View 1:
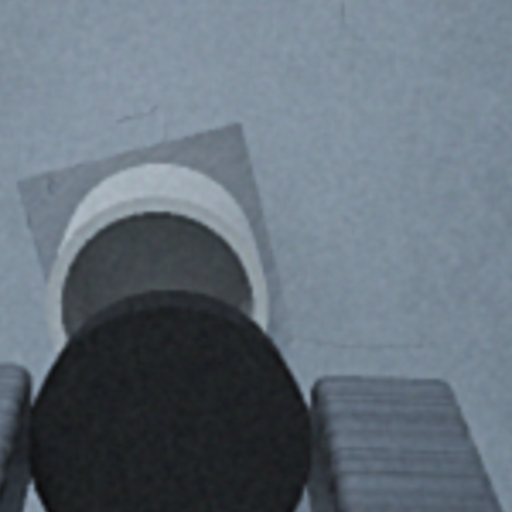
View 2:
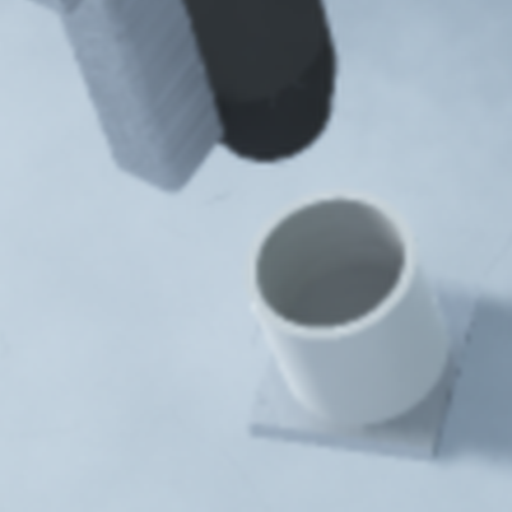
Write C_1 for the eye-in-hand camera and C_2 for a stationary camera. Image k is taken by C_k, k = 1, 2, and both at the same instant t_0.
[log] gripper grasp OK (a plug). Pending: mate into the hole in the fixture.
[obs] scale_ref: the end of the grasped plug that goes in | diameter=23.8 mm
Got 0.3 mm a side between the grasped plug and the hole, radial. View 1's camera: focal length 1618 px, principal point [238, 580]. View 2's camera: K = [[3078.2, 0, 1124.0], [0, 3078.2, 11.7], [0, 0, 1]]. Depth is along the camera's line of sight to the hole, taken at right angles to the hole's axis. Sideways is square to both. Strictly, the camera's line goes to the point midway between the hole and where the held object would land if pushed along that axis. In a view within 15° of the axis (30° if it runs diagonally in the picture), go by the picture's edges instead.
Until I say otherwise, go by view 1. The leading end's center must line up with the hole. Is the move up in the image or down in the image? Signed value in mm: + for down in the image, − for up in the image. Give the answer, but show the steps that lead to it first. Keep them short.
Leading end at [171, 384], hole at [157, 309]
Gap along the axis ≈ 42.8 mm
Pushed straight in, it lands at [172, 298]
Its miss has a component of 11.0 px up in the image
Scale that way ≈ 7.92 px/mm
Offset = 11.0 / 7.92 = 1.4 mm
Answer: 1.4
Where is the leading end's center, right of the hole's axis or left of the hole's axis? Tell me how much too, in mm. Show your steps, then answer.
Leading end at [171, 384], hole at [157, 309]
Gap along the axis ≈ 42.8 mm
Pushed straight in, it lands at [172, 298]
Its miss has a component of 14.9 px right
Scale that way ≈ 7.98 px/mm
Offset = 14.9 / 7.98 = 1.9 mm
Answer: 1.9 mm right
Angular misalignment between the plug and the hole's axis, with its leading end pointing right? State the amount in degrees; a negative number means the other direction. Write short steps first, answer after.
Leading end at [171, 384]
20 mm back along its center line: [170, 441]
If it were straight, that would be at [170, 441]
The difference has a component of 0.0 px left
At about 11.21 px/mm, that's 0.0 / 11.21 = 0.0 mm
Its tail end leans asin(0.0 / 20) = 0° that way
Answer: 0
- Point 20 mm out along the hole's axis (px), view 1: [155, 346]
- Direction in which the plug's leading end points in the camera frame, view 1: [-0.04, -0.37, 0.93]
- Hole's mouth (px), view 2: [330, 262]
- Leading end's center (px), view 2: [273, 112]
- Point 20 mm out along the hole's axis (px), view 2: [305, 200]
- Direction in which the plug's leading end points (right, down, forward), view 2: [-0.02, 0.56, 0.83]
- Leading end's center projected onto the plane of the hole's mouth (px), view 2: [329, 250]
